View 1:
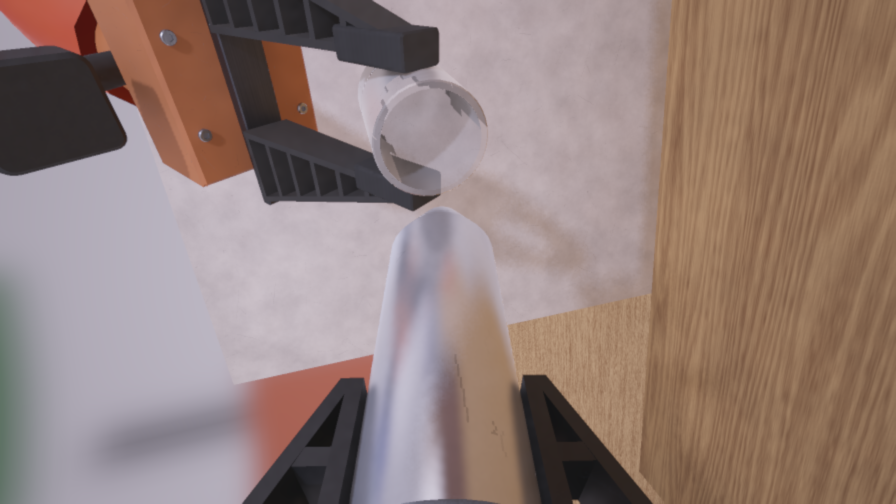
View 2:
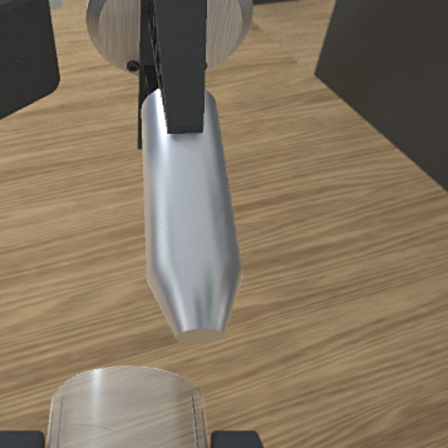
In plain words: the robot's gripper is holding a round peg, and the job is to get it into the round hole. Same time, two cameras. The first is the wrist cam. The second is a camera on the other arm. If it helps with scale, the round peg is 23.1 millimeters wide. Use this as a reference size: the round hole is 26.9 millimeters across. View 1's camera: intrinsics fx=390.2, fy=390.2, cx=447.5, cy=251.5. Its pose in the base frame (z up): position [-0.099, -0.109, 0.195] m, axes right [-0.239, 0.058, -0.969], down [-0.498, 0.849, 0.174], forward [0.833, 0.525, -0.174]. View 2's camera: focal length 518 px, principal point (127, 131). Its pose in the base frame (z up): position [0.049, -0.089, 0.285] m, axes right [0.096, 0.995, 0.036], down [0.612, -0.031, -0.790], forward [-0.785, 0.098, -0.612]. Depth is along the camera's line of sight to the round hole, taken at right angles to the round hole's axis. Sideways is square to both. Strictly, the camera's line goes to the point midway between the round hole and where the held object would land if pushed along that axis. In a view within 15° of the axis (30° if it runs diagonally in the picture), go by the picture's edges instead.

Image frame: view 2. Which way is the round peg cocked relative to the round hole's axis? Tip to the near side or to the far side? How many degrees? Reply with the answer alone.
14 degrees to the far side
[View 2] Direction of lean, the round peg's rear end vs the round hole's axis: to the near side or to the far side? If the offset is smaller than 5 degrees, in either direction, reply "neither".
Near side
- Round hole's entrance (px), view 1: (432, 143)
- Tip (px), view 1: (441, 225)
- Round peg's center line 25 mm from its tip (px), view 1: (442, 291)
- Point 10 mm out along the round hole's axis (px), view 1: (441, 158)
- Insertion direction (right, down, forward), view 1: [-0.26, -0.58, 0.78]
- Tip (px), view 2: (200, 336)
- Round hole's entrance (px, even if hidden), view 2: (127, 404)
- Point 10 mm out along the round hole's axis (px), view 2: (127, 357)
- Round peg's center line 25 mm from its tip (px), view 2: (190, 236)
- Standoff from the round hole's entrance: 14.2 mm
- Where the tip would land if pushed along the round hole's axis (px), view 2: (207, 401)
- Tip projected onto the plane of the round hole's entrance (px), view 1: (429, 199)
